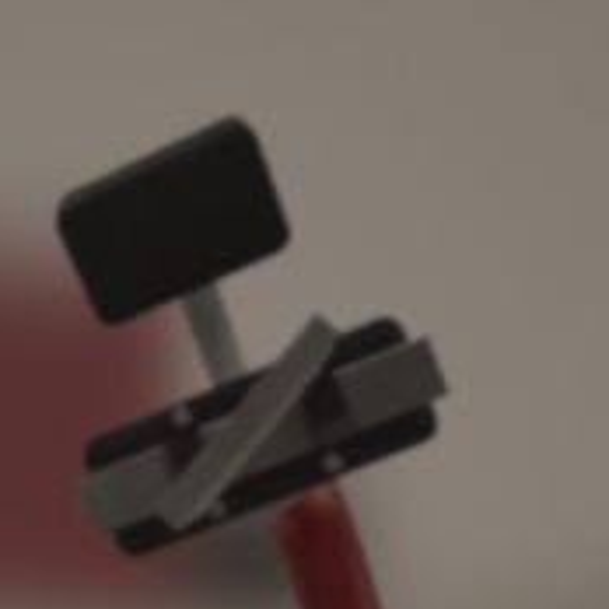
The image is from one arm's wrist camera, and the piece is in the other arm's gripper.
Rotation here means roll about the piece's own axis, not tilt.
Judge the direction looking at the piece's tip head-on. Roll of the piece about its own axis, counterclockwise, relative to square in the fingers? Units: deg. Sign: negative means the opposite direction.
29
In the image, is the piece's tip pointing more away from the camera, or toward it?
Toward
